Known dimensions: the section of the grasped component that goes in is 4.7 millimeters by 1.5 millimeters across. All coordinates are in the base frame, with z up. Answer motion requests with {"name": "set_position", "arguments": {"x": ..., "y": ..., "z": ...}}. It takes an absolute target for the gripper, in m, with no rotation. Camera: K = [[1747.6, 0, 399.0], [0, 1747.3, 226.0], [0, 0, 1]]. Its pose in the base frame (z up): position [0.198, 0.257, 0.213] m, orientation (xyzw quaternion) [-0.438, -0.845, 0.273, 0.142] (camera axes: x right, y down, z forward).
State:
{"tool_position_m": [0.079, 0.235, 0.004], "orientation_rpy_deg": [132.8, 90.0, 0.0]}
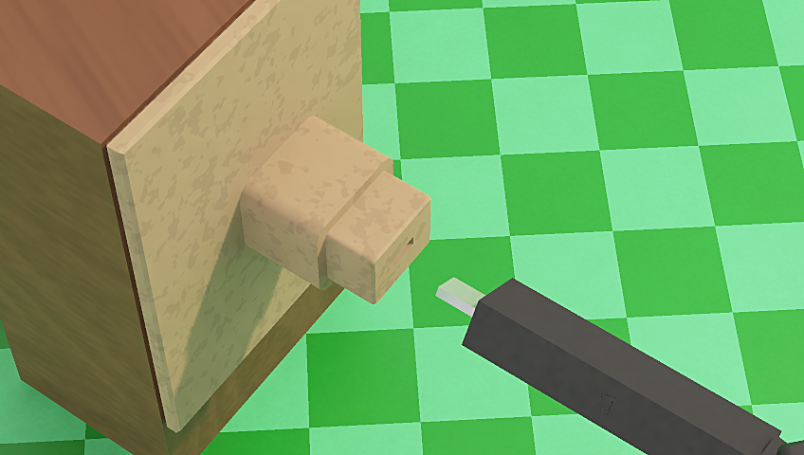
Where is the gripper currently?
[0.079, 0.235, 0.004]
